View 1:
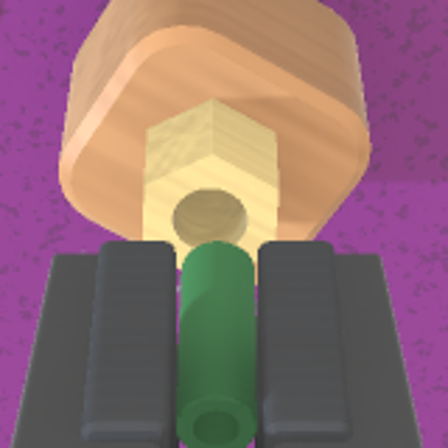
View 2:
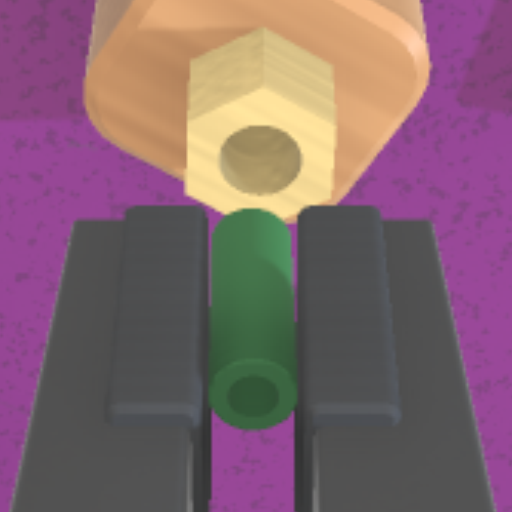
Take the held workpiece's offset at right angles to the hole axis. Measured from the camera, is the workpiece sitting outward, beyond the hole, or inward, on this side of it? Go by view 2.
Outward
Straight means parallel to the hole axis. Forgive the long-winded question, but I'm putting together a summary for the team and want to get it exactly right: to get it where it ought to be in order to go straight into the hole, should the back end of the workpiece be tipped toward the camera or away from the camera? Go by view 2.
Away
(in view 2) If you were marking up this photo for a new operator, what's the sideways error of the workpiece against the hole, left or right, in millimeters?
Left, 0.8 mm
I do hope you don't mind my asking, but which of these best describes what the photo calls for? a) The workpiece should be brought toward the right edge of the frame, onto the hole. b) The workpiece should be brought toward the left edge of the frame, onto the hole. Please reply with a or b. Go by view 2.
a
